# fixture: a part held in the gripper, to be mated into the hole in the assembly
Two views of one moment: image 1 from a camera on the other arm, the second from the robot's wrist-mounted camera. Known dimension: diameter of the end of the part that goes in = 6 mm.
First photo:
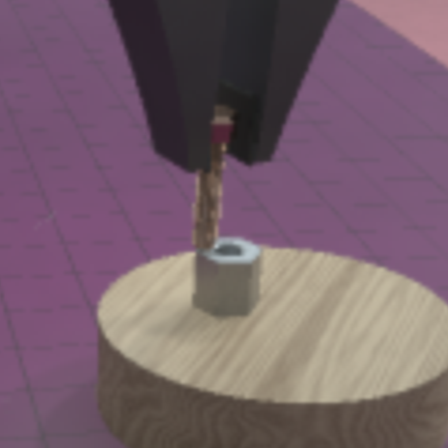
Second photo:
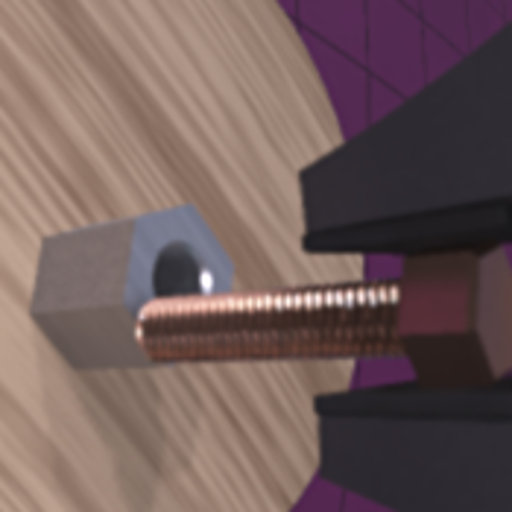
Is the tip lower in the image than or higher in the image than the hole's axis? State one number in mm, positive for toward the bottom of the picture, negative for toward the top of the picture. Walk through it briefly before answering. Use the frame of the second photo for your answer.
Tip at (157, 331), hole at (182, 283)
Gap along the axis ≈ 0.3 mm
Pushed straight in, it lands at (154, 331)
Its miss has a component of 45.4 px toward the bottom of the picture
Scale that way ≈ 11.0 px/mm
Offset = 45.4 / 11.0 = 4.1 mm
Final answer: 4.1
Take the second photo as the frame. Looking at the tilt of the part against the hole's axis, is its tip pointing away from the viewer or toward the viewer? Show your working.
If it were straight, the part would be seen about 45° from end-on
It's seen about 48° from end-on
Its tail end leans 48 - 45 = 3° away from the viewer, so its tip points toward the viewer
Final answer: toward
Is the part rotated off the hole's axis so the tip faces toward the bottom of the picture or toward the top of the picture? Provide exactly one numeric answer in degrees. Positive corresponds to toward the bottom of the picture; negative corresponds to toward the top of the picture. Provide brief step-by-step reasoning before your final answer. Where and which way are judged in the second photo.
Tip at (157, 331)
30 mm back along its center line: (461, 314)
If it were straight, that would be at (449, 310)
The difference has a component of 5.3 px toward the bottom of the picture
At about 14.7 px/mm, that's 5.3 / 14.7 = 0.4 mm
Its tail end leans asin(0.4 / 30) = 1° that way, so its tip points toward the top of the picture
Final answer: -1
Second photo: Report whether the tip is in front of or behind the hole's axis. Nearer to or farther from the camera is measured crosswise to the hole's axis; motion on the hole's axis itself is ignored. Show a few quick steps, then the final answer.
The second photo: tip at (157, 331), hole at (182, 283)
The first photo: tip at (204, 244), hole at (229, 249)
Let g be the gap along the axis, d the offset away from the second photo's camera, and s the offset downward in the second photo
s ≈ 4.1 mm
In the second photo it looks -2.8 mm out along the axis: 0.72 g + 0.69 d - 0.02 s = -2.8
In the first photo it looks 0.8 mm out along the axis: 0.93 g - 0.31 d - 0.21 s = 0.8
Solving: g = 0.4 mm, d = -4.3 mm
Final answer: in front
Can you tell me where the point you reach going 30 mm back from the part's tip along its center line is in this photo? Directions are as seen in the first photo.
(214, 124)
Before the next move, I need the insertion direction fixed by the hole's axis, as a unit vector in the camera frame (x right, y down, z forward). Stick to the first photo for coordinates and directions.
[-0.07, 0.86, 0.50]
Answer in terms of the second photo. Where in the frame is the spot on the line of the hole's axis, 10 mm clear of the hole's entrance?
(263, 273)
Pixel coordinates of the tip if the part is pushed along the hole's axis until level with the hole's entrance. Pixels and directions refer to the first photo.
(204, 246)
